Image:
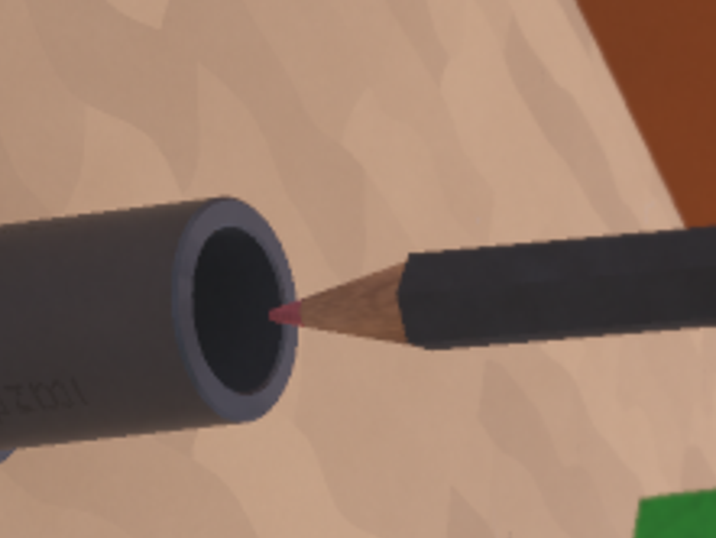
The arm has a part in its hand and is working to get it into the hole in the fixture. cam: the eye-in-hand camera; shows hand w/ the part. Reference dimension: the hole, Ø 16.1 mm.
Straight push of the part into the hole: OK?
Yes. It's lined up and straight, so push it straight in.
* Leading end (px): (271, 315)
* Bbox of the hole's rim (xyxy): [194, 226, 285, 391]
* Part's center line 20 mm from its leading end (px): (467, 298)
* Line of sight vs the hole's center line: 60°
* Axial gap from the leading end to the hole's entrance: 2.1 mm
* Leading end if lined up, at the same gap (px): (262, 306)
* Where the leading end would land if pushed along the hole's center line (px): (251, 318)
